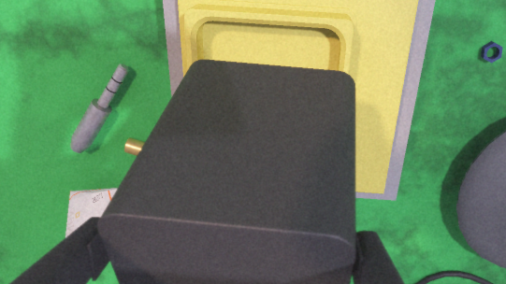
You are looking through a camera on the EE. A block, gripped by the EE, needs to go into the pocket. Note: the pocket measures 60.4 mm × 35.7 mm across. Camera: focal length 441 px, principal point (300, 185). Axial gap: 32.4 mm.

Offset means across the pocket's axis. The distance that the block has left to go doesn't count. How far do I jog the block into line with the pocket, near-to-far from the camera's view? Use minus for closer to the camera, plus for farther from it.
-4 mm
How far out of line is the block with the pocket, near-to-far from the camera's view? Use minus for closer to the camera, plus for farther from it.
+4 mm
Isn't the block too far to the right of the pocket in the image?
Yes
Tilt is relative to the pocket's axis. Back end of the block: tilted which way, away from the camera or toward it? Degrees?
Away from the camera, 12°
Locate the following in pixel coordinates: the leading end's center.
(271, 107)
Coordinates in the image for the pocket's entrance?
(267, 69)
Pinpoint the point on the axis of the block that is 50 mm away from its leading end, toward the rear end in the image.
(246, 202)
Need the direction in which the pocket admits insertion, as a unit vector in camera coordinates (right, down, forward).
[0.03, -0.50, 0.86]
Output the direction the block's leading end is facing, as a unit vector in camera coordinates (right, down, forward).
[0.09, -0.67, 0.74]
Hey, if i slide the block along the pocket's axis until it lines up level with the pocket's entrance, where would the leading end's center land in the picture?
(278, 81)
